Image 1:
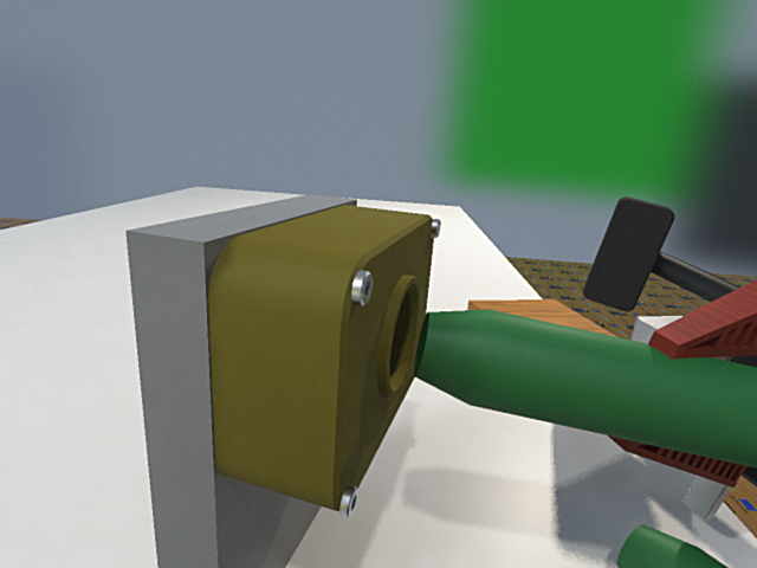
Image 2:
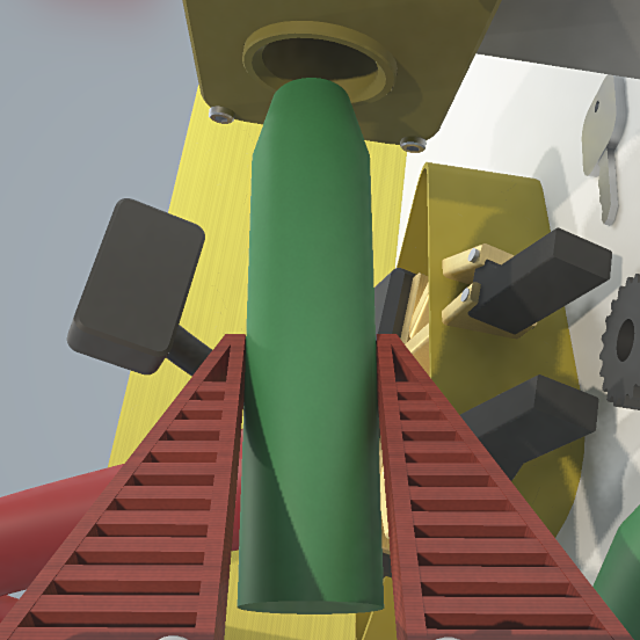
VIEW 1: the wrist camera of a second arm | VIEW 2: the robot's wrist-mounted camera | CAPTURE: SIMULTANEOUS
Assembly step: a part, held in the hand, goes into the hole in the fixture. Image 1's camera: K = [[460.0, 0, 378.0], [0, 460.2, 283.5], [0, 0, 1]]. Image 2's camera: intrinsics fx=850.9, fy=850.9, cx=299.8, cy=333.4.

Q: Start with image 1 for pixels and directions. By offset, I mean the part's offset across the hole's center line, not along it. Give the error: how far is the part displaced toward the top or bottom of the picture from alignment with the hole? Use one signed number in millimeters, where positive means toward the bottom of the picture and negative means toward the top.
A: +1 mm
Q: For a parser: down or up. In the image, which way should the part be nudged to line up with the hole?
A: up
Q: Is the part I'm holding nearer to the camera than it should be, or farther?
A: It's nearer than it should be.
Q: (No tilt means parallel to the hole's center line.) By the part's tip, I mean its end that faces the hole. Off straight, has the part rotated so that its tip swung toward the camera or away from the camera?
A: Toward the camera
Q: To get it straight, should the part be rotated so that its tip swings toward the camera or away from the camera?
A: Away from the camera
